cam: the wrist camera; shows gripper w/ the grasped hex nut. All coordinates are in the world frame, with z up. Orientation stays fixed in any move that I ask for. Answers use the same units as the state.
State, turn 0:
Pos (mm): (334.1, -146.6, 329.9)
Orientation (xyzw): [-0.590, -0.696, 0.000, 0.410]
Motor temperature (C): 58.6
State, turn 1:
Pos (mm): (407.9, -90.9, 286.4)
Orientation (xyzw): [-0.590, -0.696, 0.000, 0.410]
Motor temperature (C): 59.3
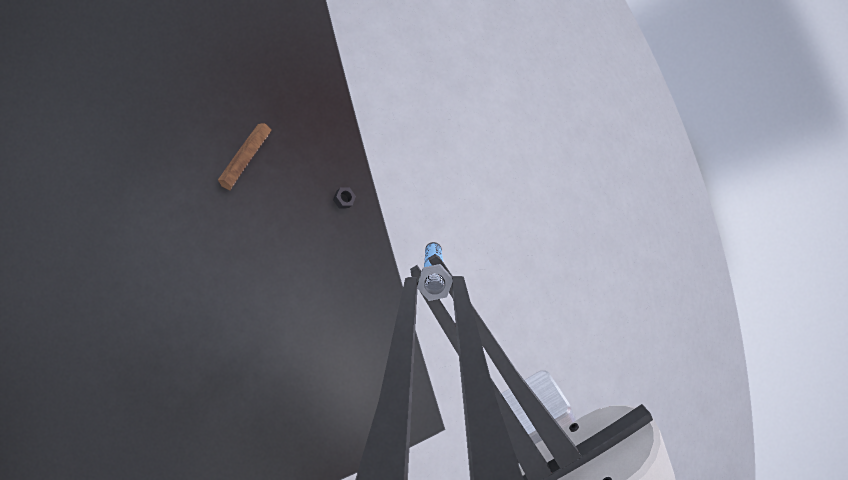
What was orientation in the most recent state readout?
[-0.590, -0.696, 0.000, 0.410]
